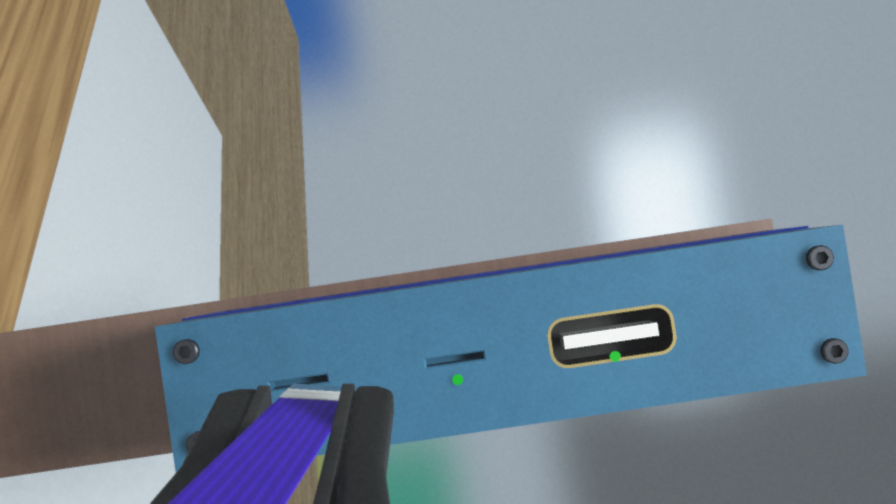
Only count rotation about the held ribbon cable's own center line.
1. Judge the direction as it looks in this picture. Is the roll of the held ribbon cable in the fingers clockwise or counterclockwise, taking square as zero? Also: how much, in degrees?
5° clockwise

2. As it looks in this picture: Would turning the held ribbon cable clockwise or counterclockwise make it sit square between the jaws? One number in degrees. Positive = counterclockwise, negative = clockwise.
+5
